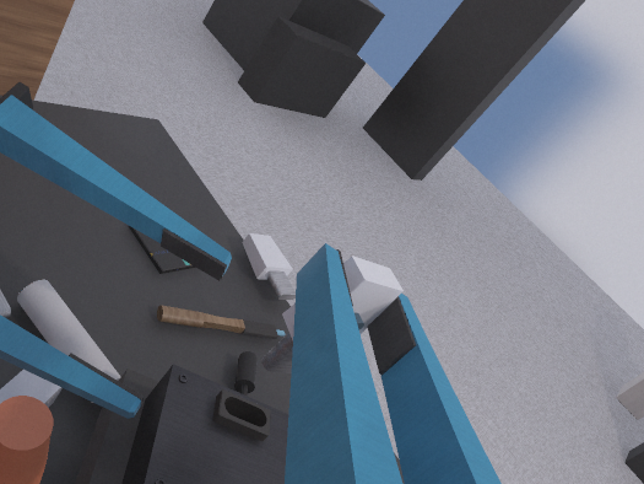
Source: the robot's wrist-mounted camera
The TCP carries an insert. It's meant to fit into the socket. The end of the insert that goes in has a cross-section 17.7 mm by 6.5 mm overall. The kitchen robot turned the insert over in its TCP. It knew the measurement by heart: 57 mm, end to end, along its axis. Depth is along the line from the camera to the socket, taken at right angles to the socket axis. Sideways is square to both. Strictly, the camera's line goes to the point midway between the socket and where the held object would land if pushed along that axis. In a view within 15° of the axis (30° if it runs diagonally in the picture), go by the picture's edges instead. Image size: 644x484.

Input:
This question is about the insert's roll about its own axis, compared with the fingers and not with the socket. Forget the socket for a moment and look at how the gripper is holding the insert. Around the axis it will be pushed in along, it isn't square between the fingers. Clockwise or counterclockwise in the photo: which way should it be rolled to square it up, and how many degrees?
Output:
clockwise, 25 degrees
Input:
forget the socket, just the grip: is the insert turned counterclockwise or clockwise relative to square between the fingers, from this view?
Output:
counterclockwise
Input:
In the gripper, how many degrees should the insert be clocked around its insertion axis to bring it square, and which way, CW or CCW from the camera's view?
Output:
25° CW
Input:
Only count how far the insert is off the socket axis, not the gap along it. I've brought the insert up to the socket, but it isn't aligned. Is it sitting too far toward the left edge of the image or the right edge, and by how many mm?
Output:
The left edge, 3.4 mm
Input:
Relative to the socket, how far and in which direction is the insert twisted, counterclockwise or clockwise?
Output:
It's twisted 24° counterclockwise.
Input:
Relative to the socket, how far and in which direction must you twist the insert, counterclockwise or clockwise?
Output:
Twist it 24° clockwise.
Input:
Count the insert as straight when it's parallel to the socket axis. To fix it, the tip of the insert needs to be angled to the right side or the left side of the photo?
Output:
It needs to be angled to the right side.
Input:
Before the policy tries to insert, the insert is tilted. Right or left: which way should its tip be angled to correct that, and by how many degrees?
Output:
Right, 3 degrees
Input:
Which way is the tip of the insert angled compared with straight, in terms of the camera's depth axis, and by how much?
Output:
Toward the camera, 3°
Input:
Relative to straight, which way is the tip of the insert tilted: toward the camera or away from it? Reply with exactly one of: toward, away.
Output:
toward
